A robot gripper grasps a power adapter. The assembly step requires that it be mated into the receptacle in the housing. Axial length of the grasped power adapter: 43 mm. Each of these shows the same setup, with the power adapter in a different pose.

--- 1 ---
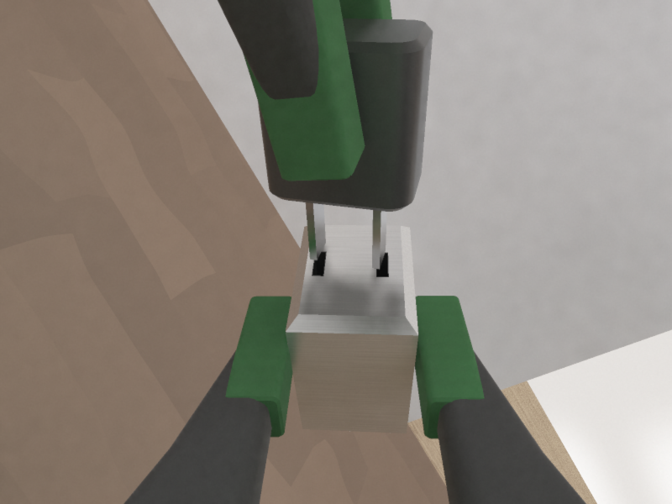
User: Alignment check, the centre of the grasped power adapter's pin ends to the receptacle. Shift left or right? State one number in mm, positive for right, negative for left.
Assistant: 0.5
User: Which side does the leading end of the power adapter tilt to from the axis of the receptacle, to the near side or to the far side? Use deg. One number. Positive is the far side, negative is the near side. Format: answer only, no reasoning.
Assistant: -6
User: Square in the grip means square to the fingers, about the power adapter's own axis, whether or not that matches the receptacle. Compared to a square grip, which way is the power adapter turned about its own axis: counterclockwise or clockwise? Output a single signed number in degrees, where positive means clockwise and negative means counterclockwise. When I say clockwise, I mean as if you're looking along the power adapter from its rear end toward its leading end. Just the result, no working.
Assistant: 0
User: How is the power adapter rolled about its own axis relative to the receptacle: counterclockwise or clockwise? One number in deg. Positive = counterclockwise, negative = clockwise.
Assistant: -12
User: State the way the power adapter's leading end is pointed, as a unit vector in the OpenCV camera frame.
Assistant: [0.03, 0.81, 0.59]
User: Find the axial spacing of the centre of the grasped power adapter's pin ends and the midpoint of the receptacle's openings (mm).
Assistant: 0.6

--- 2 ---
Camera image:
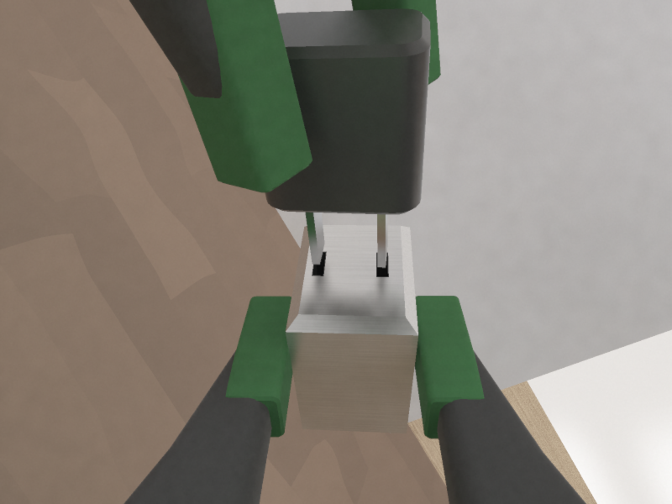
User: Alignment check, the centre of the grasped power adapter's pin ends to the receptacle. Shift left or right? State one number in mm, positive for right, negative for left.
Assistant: 0.0
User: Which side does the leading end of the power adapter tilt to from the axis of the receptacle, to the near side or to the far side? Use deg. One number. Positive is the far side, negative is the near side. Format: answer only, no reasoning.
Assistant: -1
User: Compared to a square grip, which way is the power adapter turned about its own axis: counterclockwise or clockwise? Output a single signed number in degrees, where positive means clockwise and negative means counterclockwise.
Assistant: -31
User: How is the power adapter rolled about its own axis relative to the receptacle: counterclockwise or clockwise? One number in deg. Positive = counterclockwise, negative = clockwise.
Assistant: -4
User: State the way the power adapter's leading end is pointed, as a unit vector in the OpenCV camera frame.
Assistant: [0.07, 0.75, 0.66]
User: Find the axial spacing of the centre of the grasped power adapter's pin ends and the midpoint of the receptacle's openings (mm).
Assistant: 2.4
